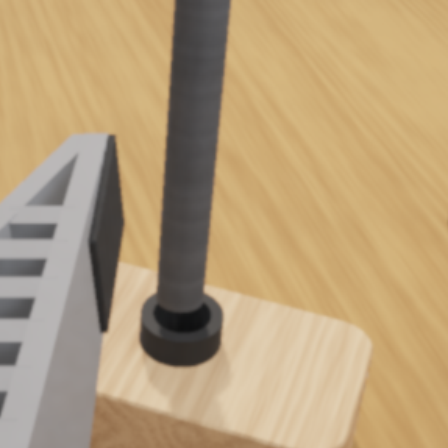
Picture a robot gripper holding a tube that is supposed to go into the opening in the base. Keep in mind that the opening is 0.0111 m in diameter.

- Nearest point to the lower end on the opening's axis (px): (183, 298)
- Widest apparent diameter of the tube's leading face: 48 px
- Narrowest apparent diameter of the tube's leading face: 28 px
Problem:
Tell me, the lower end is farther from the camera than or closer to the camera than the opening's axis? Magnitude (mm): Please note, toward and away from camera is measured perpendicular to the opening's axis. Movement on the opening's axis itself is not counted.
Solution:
Farther, 0.2 mm
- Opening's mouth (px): (182, 313)
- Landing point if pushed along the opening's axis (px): (178, 312)
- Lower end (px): (179, 297)
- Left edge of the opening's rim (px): (153, 311)
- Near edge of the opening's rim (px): (180, 333)
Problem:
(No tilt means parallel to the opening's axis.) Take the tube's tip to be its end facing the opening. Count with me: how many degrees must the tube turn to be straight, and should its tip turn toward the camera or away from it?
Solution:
3 degrees, away from the camera.
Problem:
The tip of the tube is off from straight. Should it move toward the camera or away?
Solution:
away
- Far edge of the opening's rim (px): (183, 295)
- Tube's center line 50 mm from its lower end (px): (198, 52)
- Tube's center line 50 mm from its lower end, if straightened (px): (198, 59)
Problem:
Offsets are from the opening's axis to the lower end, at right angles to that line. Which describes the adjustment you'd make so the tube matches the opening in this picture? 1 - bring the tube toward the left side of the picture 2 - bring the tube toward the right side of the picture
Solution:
2
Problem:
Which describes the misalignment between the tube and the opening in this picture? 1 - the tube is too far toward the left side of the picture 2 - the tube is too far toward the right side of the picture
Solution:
1
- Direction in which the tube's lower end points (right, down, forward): [-0.10, 0.84, 0.53]
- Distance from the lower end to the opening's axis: 0.8 mm
